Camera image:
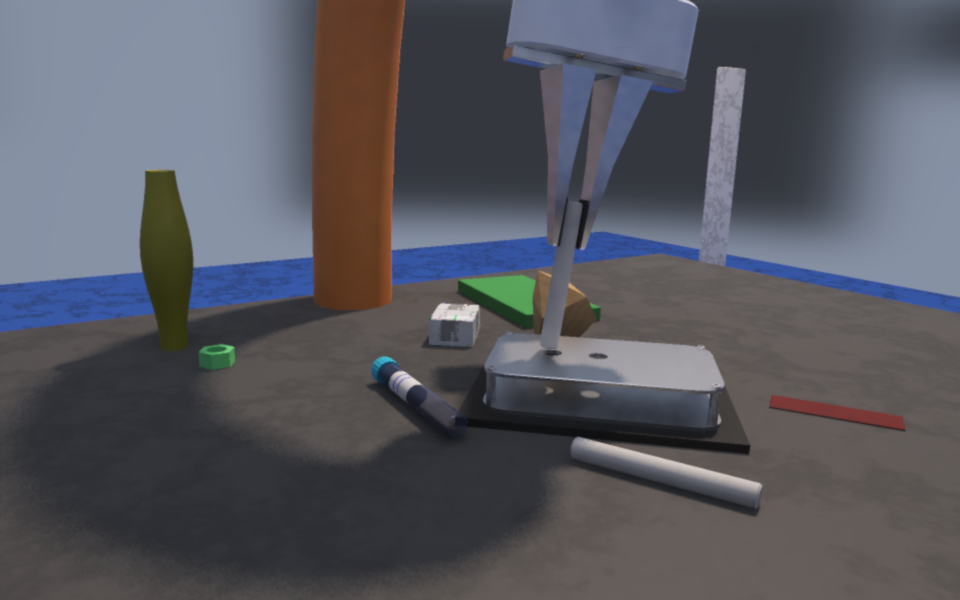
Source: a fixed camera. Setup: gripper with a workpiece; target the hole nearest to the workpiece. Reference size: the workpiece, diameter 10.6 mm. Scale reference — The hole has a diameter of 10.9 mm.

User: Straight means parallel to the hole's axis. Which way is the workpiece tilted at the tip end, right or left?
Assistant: Left
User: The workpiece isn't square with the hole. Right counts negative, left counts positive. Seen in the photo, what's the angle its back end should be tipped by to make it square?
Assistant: 7°
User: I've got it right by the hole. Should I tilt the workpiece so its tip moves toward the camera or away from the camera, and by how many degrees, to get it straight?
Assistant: Tip away from the camera, 5°
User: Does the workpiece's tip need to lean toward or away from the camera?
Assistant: It needs to lean away from the camera.
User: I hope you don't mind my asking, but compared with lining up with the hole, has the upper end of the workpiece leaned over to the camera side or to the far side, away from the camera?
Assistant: Far side
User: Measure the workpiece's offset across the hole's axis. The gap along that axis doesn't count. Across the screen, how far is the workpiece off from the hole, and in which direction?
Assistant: 2.5 mm to the left
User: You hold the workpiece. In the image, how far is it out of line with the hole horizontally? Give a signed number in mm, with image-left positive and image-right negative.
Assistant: +2.5 mm
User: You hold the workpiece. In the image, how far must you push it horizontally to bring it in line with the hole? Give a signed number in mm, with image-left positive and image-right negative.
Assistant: -2.5 mm
